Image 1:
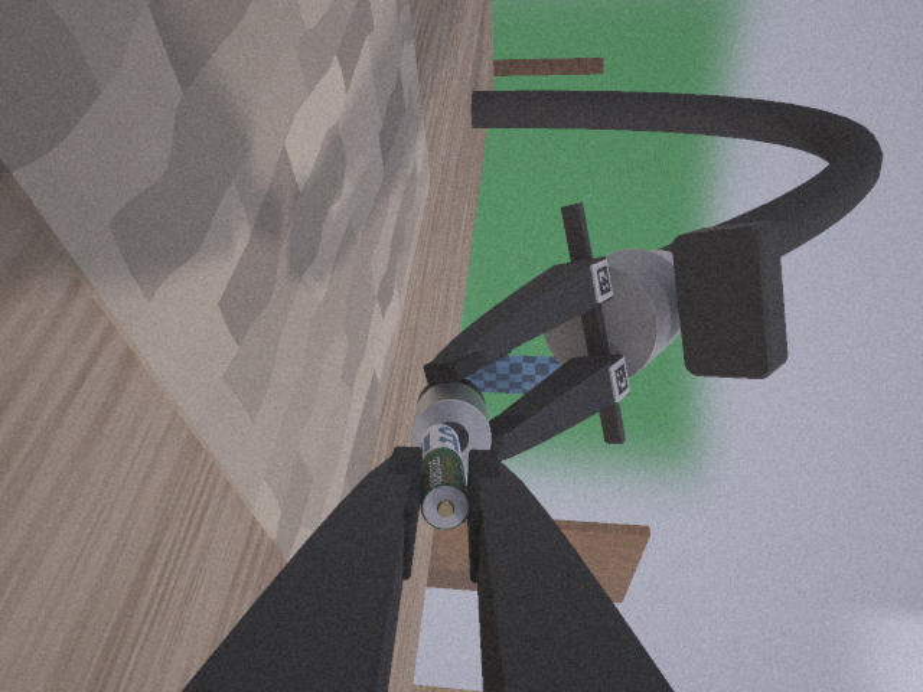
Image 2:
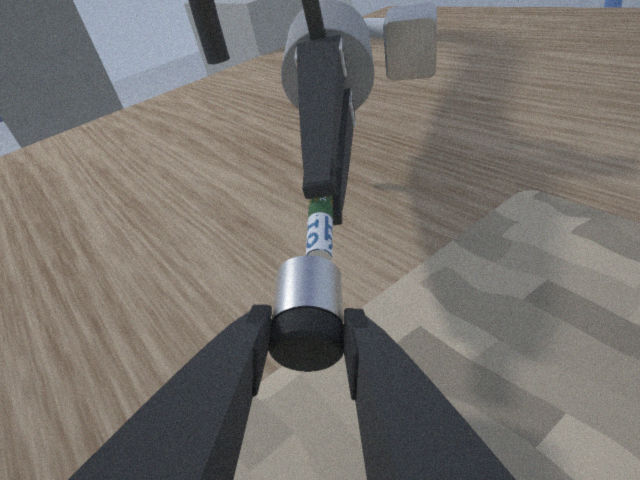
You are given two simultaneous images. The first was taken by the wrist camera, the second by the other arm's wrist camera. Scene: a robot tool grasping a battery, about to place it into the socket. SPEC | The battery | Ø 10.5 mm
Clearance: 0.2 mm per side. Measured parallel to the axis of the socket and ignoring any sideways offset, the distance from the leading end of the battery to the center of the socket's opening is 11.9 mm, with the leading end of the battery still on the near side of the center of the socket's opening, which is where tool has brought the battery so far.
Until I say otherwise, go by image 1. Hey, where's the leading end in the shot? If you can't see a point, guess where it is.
(439, 441)
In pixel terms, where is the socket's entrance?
(450, 438)
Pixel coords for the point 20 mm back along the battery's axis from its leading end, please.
(441, 467)
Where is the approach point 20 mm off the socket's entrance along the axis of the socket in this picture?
(450, 463)
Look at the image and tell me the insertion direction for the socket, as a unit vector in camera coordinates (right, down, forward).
[0.00, -0.19, 0.98]
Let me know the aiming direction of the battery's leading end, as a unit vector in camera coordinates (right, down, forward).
[-0.06, -0.17, 0.98]
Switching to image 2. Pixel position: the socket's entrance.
(308, 277)
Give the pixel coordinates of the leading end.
(319, 258)
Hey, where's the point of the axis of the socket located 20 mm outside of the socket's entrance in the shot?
(310, 239)
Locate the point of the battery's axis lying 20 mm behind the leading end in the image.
(320, 221)
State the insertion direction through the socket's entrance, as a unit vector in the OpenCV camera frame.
[-0.01, 0.71, -0.71]
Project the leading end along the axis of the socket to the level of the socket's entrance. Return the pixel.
(318, 281)
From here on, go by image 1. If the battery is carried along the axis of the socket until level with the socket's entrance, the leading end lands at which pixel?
(440, 428)
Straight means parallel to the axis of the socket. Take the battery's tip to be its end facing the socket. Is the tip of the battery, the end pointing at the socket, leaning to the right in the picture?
No
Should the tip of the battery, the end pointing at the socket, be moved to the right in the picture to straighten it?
Yes
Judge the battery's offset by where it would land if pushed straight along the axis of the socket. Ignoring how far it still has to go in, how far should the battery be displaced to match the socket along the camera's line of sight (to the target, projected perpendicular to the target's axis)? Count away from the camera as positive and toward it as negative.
+3 mm
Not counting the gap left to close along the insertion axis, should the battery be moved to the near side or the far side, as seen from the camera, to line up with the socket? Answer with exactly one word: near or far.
far
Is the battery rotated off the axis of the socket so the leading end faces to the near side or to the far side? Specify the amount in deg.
1 degree to the far side
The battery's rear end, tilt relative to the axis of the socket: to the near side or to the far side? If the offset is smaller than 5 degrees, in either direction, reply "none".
none
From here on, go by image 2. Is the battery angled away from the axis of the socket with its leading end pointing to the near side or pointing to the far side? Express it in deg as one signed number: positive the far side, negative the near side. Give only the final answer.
3
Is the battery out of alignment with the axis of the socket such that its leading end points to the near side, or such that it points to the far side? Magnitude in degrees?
3 degrees to the far side
